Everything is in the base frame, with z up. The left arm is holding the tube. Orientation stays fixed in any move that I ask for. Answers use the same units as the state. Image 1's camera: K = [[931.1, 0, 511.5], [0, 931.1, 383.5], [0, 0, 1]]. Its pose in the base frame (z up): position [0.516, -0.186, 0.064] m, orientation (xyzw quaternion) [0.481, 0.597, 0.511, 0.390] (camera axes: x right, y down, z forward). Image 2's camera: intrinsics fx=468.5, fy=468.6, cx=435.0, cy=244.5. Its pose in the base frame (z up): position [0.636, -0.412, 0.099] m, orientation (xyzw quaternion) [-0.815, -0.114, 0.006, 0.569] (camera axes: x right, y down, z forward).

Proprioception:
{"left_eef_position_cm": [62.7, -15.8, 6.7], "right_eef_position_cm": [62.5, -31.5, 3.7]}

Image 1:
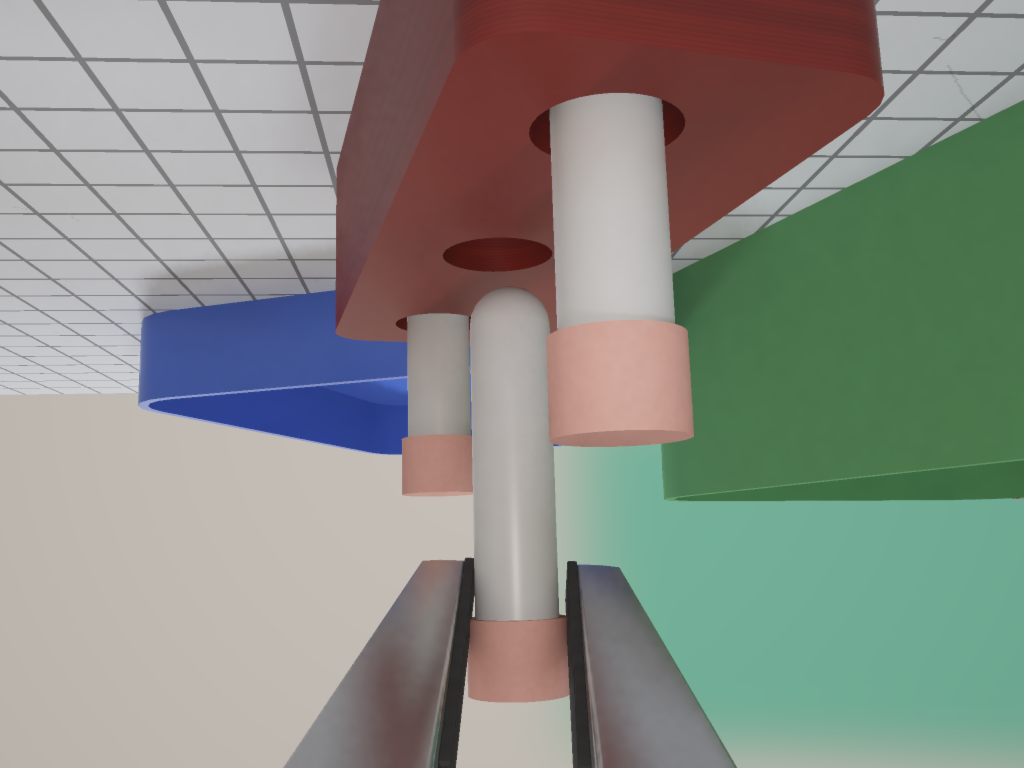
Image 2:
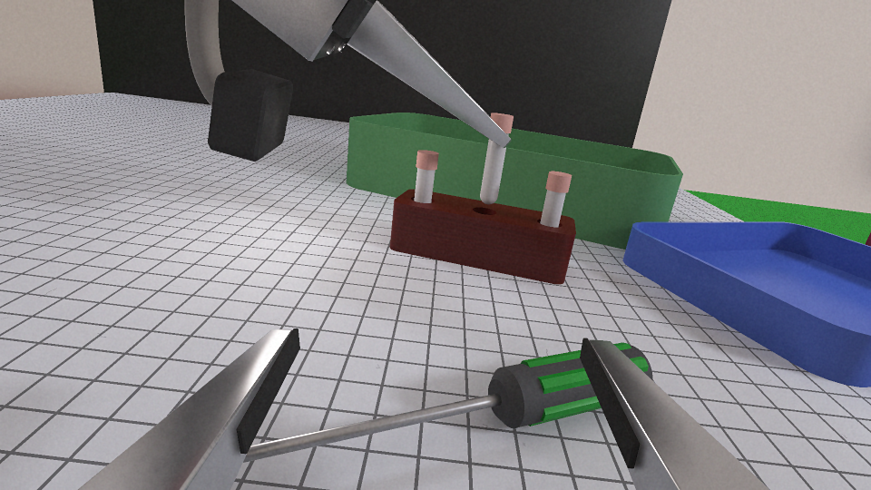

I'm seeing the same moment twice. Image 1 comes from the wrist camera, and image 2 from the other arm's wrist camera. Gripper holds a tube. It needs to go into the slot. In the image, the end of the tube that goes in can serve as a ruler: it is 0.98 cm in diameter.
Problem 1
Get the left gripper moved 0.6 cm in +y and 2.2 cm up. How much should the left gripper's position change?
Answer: [0.0, 0.6, 2.2]
